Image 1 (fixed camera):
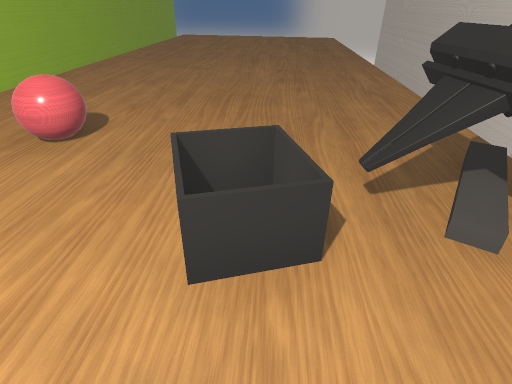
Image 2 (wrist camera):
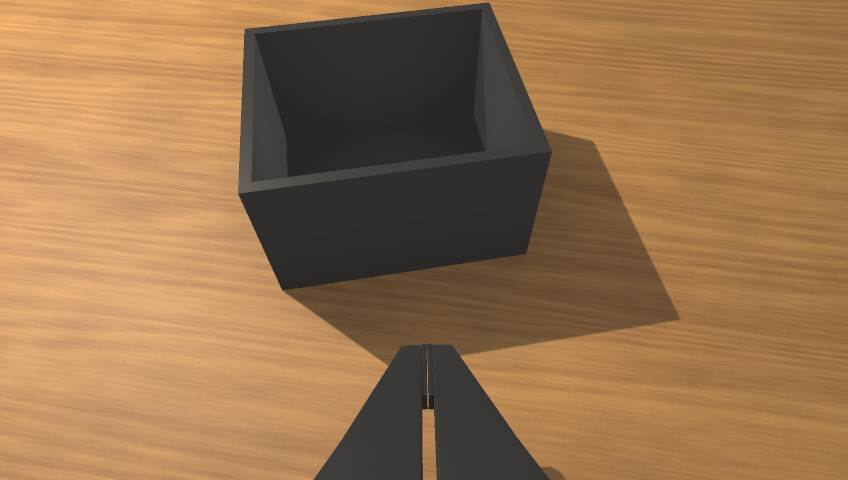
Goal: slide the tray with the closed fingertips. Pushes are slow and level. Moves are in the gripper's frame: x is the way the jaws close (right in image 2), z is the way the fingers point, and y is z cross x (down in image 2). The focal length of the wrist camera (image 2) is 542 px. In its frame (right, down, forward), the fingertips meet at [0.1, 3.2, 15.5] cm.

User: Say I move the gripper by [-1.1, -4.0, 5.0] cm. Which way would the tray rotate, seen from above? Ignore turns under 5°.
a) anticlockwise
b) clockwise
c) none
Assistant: c

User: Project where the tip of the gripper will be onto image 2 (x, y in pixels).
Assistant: [393, 181]

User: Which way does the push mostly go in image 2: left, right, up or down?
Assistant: up

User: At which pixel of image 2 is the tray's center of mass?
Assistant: [388, 153]

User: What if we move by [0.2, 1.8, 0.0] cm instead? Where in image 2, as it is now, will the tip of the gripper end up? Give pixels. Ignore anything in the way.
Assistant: [435, 405]

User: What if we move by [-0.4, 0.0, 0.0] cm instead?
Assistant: [412, 350]
